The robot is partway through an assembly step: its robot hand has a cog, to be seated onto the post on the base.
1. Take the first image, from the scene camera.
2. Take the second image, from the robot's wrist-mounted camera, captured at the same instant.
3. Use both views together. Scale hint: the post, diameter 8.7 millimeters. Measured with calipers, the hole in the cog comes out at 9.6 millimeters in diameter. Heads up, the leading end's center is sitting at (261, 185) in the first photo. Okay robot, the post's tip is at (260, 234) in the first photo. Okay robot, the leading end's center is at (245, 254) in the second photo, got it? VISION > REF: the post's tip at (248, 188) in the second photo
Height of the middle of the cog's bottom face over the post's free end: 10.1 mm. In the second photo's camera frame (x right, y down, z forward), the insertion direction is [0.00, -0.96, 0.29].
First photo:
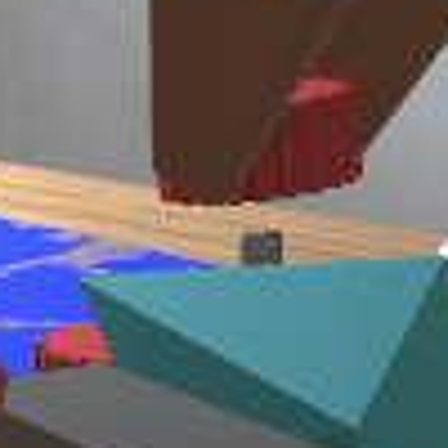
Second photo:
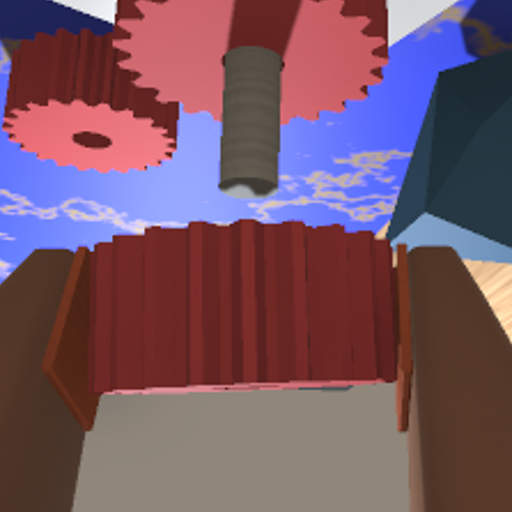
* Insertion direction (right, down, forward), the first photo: [0.01, 0.99, 0.14]
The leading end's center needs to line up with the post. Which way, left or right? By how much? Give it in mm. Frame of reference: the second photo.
Right, 0.1 mm
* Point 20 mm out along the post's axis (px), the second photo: (243, 324)
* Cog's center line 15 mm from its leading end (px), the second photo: (247, 362)
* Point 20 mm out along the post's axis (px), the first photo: (259, 137)
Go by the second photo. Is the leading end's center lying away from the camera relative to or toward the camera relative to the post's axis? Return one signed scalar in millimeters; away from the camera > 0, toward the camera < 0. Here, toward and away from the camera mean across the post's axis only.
-0.4
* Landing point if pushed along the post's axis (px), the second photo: (248, 187)
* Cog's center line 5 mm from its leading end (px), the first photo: (258, 161)
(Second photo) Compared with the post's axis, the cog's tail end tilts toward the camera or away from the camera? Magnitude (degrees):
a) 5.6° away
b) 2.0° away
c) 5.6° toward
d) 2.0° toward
a
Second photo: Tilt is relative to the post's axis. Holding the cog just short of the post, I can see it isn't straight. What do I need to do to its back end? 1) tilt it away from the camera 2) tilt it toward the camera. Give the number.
2
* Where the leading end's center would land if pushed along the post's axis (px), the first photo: (262, 234)
